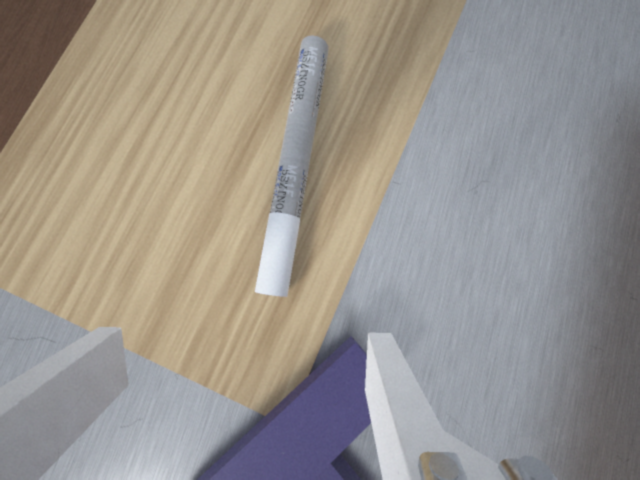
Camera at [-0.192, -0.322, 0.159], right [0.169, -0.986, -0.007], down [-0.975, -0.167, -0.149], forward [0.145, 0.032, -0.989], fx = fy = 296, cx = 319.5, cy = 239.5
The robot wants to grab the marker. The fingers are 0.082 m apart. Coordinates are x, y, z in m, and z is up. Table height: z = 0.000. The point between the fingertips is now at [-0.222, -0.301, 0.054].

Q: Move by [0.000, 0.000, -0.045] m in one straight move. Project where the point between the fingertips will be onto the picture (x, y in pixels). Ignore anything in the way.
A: [268, 337]

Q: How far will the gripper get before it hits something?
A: About 0.031 m
